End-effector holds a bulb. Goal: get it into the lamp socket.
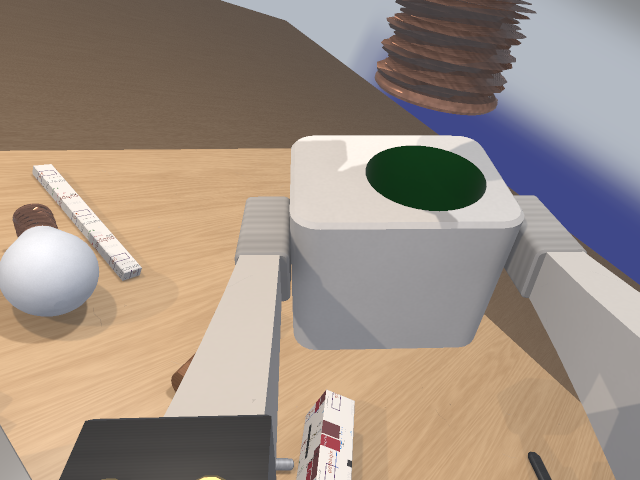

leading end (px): (433, 93)
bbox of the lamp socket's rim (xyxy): [365, 145, 486, 210]
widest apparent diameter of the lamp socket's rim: 122 px
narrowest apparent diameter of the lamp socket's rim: 63 px
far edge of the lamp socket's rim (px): (430, 146)
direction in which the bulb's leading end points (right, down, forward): [-0.16, 0.80, 0.57]
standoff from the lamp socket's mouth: 18 mm
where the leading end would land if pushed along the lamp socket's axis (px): (418, 170)
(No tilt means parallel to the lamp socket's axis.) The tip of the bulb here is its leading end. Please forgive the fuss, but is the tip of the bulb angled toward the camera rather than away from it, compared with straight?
Yes
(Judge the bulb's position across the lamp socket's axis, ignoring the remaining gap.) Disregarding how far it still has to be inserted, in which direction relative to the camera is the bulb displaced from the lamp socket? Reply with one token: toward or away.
away
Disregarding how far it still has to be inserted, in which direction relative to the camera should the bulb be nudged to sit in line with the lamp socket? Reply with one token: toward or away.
toward
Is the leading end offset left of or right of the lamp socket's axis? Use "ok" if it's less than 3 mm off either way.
ok
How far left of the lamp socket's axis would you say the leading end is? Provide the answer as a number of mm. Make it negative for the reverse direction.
2
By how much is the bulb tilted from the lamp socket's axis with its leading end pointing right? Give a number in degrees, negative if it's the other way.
-6
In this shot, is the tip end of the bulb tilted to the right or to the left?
It's tilted to the left.
